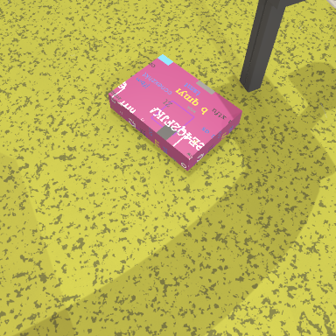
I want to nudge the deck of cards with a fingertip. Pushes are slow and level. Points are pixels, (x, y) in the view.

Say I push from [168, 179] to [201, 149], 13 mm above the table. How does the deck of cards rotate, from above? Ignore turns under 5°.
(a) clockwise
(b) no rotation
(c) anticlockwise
c
